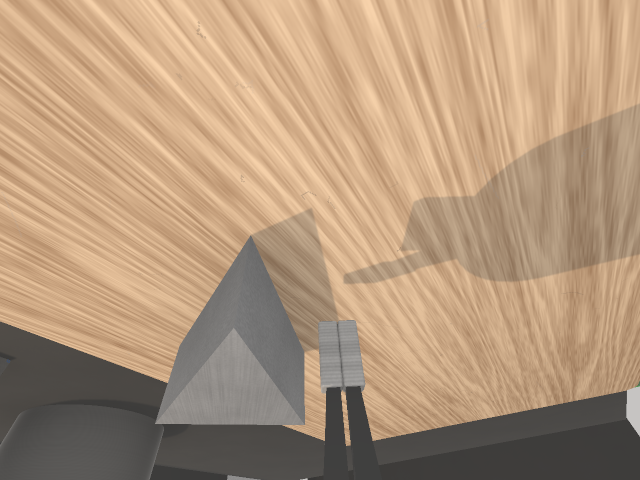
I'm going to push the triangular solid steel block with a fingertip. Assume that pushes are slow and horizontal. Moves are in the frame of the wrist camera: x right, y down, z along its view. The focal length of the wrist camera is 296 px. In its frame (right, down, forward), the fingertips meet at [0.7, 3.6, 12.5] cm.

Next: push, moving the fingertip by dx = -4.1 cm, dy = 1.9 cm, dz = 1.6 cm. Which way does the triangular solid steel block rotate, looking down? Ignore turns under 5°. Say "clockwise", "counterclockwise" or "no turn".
no turn

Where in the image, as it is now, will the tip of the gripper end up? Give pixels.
[249, 355]

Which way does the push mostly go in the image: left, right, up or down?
left

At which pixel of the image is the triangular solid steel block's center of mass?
[240, 357]

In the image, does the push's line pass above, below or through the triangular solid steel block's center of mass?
Through it

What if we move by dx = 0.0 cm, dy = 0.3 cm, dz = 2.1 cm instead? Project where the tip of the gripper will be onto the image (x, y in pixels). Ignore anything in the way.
[334, 318]

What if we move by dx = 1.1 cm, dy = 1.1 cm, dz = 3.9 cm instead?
[352, 325]

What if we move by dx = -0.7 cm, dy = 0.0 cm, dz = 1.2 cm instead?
[320, 317]
